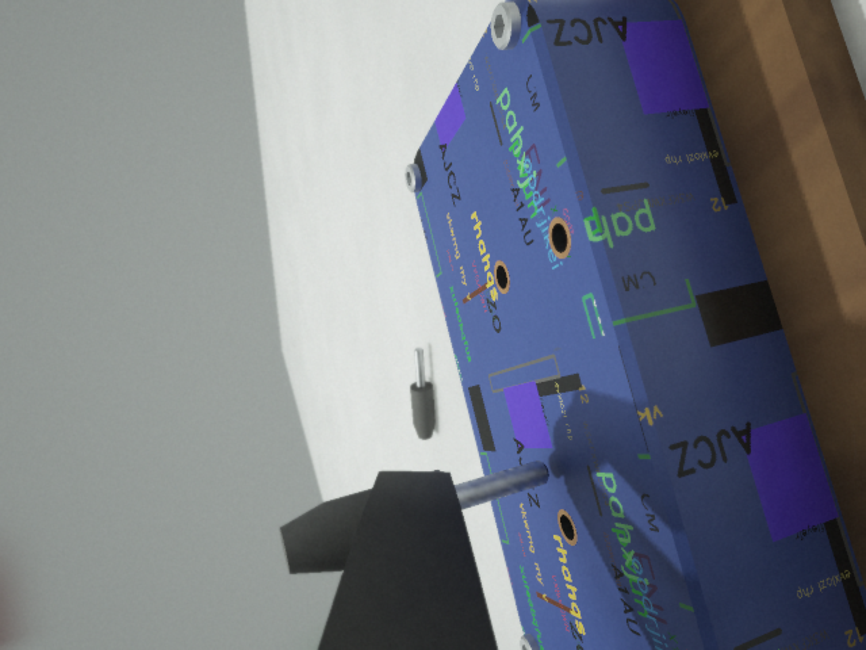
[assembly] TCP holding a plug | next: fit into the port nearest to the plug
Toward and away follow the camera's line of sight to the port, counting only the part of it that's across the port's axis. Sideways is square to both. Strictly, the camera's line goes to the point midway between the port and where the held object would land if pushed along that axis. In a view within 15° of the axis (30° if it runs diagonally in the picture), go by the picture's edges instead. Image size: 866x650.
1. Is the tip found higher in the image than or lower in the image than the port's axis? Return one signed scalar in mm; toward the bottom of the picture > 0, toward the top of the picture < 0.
-9.5

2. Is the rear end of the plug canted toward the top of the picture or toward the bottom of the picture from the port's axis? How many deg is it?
0 degrees
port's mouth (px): [567, 527]
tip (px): [544, 471]
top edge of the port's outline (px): [562, 514]
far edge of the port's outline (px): [562, 528]
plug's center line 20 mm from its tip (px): [433, 505]
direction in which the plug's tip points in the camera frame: [0.92, -0.19, 0.33]
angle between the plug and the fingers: 68 degrees
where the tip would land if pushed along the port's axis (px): [553, 468]
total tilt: 1 degree
